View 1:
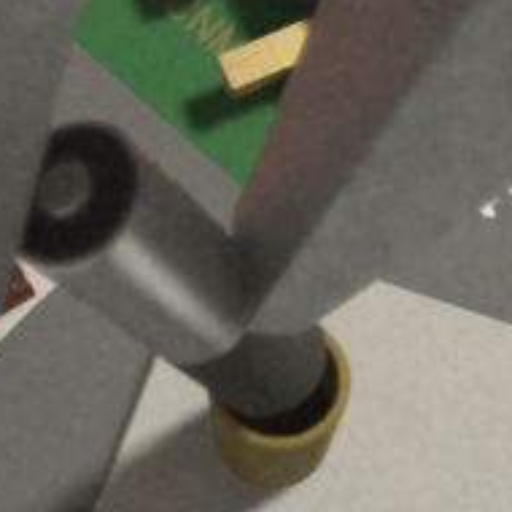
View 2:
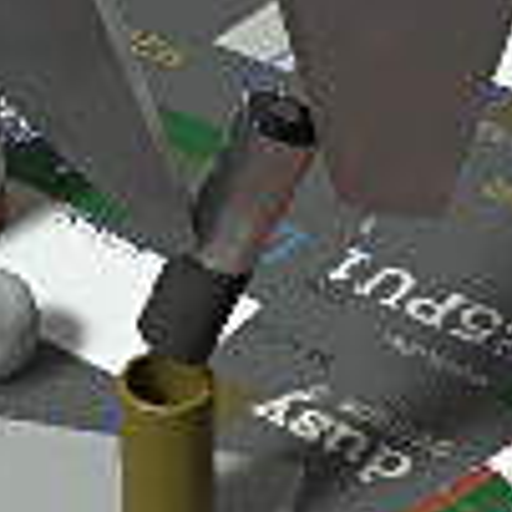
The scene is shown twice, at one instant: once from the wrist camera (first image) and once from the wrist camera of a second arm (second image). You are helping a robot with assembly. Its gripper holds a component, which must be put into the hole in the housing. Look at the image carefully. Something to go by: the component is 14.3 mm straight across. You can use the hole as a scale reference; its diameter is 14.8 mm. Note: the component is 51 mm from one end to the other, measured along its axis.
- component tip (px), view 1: [267, 357]
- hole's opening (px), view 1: [277, 378]
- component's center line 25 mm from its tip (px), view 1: [182, 287]
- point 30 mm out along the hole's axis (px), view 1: [284, 321]
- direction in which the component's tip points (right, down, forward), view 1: [0.53, 0.32, 0.79]
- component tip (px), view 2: [174, 335]
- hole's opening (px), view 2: [166, 377]
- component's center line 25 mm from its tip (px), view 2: [227, 231]
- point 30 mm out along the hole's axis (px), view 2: [164, 241]
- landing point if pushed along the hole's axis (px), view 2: [175, 379]
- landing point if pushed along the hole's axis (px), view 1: [265, 374]
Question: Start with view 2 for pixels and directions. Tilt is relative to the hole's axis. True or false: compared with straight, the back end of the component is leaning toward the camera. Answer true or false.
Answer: true
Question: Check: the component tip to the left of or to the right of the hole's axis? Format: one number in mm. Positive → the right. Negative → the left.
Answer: +1.5
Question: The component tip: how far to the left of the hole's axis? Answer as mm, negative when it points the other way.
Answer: -1.5
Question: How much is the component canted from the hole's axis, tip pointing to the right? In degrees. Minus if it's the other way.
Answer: -20.9
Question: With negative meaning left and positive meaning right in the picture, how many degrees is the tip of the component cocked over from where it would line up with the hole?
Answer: -20.9°
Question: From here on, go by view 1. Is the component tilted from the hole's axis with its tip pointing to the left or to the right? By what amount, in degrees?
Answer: 20.1 deg right
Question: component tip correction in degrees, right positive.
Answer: -20.1
